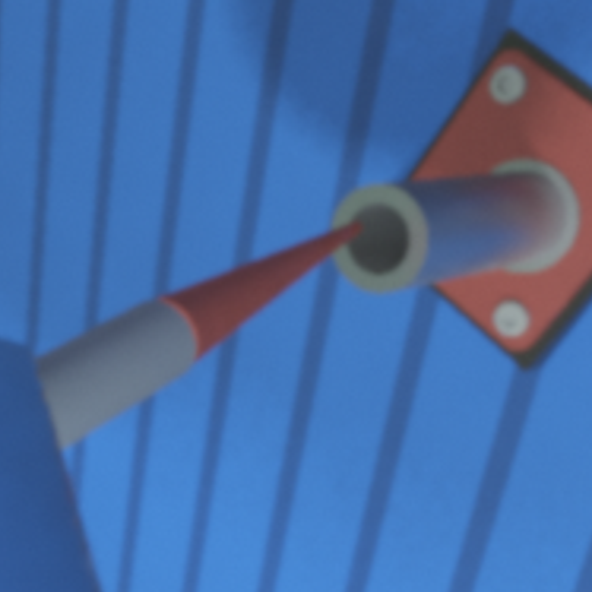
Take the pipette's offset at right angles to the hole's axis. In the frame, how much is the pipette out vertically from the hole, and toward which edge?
2.4 mm, toward the top edge
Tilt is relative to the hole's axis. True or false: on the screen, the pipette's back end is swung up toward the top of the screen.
False
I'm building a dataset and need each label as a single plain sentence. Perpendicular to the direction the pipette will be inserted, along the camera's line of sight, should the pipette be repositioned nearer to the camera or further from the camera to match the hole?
It should be repositioned nearer to the camera.
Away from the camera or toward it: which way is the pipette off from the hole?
away
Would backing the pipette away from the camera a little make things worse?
Yes
